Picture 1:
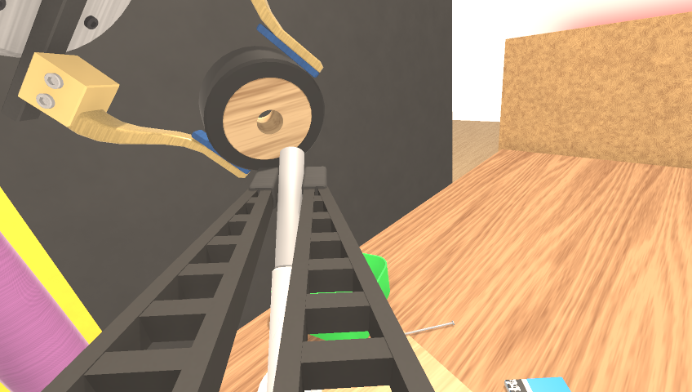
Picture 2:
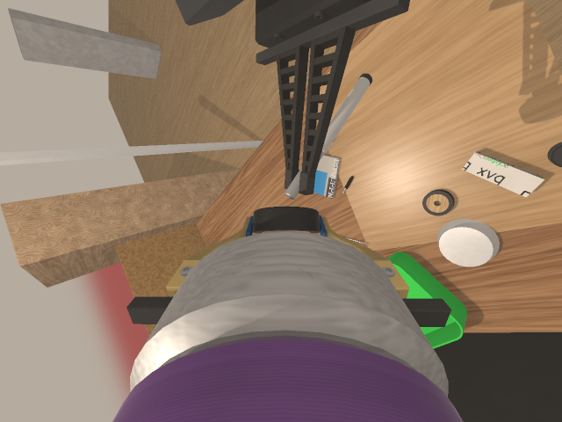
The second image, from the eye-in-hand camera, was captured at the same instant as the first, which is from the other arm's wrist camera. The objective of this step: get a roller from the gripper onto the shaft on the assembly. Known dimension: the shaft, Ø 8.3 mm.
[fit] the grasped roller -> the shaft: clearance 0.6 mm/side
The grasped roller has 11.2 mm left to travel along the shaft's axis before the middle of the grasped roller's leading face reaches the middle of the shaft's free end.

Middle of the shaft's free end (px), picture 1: [292, 152]
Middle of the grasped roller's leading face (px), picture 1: [270, 122]
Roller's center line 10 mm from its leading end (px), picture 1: [262, 110]
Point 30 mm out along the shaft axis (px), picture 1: [293, 84]
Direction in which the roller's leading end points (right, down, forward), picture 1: [0.44, 0.62, -0.64]
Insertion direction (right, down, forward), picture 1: [0.05, 0.92, -0.38]
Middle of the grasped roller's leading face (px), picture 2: [286, 212]
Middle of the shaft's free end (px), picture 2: [289, 196]
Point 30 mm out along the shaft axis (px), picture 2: [265, 233]
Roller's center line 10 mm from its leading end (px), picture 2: [286, 227]
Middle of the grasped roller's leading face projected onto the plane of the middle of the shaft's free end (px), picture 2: [295, 198]
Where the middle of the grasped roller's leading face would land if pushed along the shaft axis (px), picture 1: [268, 150]
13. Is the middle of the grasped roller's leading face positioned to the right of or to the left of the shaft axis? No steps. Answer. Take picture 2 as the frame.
Right
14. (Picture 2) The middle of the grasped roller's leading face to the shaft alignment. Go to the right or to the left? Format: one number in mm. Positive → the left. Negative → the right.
4
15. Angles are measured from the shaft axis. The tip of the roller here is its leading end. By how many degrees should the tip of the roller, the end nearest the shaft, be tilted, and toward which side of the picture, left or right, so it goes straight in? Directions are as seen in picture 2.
32.6° to the right
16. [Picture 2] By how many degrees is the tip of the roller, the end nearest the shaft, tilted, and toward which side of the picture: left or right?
32.6° to the left
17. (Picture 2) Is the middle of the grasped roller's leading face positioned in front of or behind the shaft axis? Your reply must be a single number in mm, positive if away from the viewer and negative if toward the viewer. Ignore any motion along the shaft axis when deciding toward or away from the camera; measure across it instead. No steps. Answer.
-7
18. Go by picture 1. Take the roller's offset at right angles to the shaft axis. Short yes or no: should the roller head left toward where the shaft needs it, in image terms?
No
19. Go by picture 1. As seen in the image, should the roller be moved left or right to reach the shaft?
Right
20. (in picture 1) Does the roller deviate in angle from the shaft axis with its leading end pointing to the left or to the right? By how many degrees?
Right, 18.4°
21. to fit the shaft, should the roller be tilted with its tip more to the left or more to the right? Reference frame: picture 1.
left
